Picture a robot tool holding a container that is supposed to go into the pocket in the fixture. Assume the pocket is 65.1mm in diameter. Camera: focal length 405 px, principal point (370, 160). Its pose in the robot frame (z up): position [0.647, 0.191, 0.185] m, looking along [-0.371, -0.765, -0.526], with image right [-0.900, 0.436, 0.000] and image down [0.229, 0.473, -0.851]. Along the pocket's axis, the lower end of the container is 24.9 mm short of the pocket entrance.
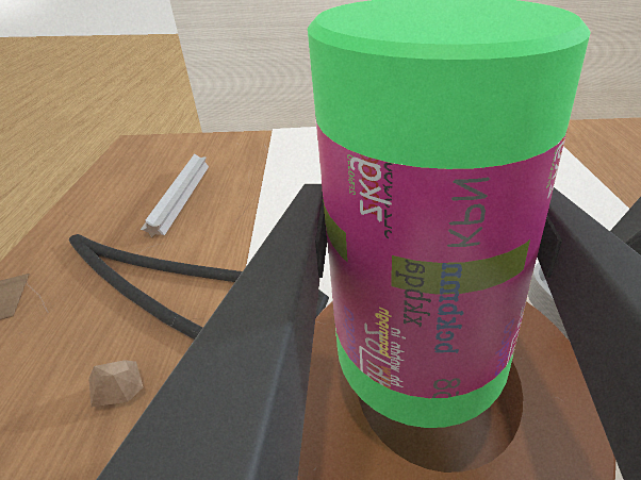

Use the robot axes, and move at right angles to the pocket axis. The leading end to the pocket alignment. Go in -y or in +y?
+y

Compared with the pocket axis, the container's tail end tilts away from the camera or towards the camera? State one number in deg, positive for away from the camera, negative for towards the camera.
2

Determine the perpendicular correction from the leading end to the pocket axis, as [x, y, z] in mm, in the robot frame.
[-8.1, 2.1, 0.0]

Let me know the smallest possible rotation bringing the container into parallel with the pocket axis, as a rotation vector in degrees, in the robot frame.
[-3, 0, 0]

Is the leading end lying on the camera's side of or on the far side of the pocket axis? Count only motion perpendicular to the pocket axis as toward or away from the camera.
Camera's side

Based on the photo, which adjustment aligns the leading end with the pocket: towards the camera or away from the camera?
Away
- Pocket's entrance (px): (437, 376)
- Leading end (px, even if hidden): (421, 341)
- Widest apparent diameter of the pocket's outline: 177 px
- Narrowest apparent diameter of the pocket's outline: 152 px
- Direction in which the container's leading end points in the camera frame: [0.02, 0.87, 0.49]
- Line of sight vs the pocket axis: 31°
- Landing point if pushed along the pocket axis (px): (417, 380)
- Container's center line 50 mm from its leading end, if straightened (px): (432, 238)
